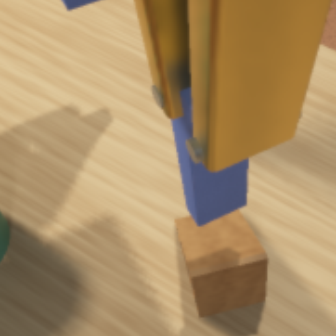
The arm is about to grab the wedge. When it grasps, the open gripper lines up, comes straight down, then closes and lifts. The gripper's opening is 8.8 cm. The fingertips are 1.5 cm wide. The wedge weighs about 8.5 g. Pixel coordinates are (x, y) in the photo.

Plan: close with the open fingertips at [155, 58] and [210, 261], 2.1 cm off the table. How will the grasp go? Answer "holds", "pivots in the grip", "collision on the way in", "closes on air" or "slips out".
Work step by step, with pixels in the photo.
Way in: a finger hits the wedge at [238, 259].
Answer: collision on the way in
